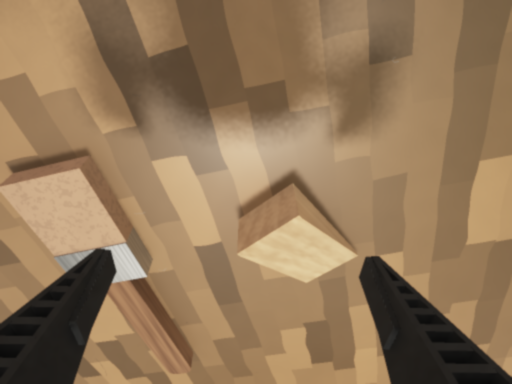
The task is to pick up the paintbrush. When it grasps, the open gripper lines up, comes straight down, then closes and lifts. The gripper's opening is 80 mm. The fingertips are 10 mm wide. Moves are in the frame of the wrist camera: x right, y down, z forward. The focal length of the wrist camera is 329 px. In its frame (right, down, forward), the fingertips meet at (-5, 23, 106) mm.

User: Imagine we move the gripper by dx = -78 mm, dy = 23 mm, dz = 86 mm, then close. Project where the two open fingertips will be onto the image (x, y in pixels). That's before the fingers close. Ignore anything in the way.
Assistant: (43, 269) and (182, 273)

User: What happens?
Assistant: It's held firmly, and lifts cleanly.
